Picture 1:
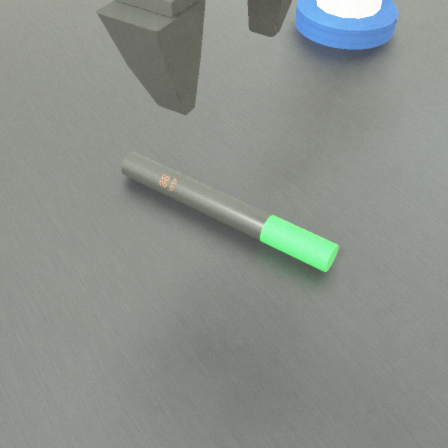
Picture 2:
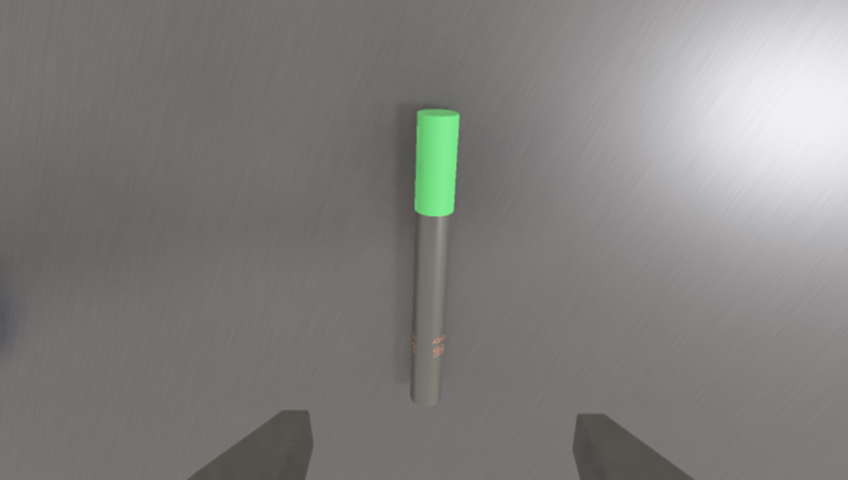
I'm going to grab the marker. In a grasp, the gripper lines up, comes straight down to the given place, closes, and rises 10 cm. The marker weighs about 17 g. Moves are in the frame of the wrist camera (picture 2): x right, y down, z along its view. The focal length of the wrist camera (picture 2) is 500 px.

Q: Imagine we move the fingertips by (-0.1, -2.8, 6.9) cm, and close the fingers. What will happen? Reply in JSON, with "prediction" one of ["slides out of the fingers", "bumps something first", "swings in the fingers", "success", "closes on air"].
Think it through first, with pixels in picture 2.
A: Open fingertips: (346, 296) and (521, 297)
Their height above the table: 2.8 cm
Way in: clear.
Between the pads: nothing. They close 1.1 cm short of it.
Answer: {"prediction": "closes on air"}

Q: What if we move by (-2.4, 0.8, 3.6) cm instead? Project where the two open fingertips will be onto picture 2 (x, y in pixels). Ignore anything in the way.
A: (265, 411) and (472, 413)

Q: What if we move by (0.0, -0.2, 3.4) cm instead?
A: (333, 385) and (544, 387)

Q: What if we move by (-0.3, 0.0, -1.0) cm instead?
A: (290, 443) and (573, 448)
